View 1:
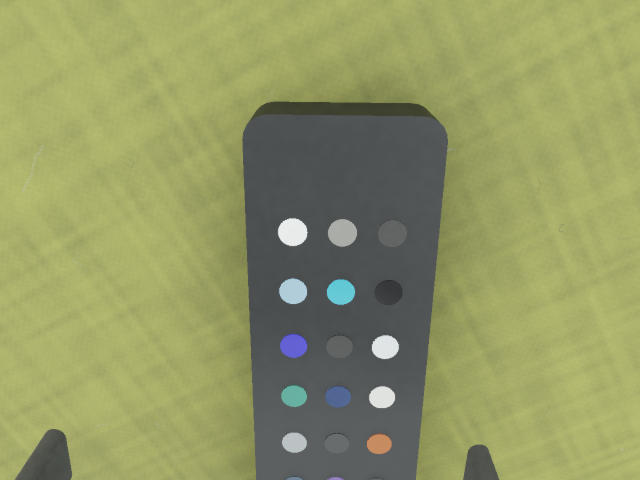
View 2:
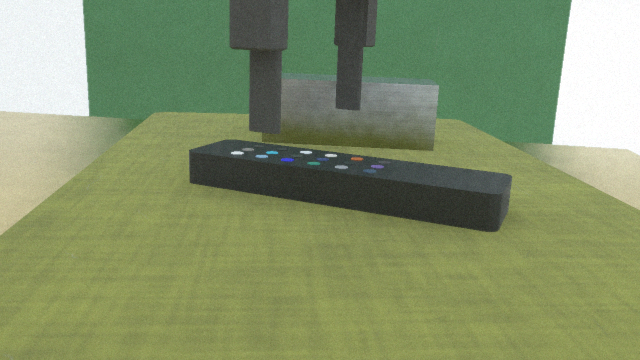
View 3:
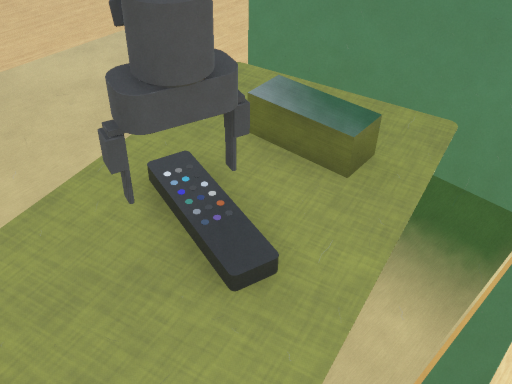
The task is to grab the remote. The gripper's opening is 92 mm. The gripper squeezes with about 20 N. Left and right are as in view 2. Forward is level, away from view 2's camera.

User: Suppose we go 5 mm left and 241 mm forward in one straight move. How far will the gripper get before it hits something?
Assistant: About 103 mm
